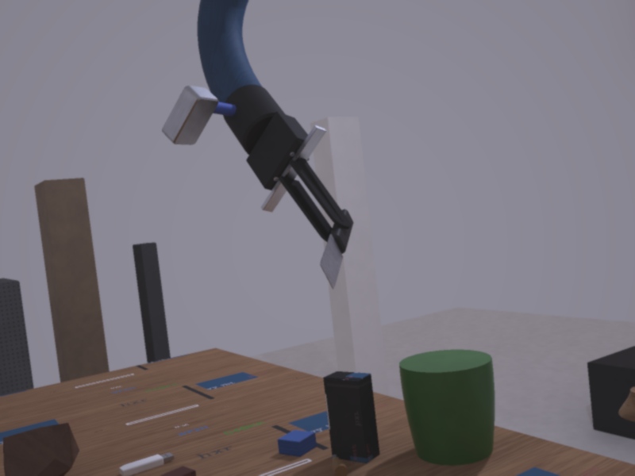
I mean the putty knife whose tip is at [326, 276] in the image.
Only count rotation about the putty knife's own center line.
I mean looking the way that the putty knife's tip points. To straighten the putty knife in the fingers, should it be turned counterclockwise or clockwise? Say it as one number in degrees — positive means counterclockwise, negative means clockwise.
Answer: -30

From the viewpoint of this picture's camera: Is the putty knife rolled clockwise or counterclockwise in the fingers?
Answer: Clockwise

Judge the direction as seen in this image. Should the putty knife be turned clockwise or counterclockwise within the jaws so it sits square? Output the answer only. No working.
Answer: Counterclockwise
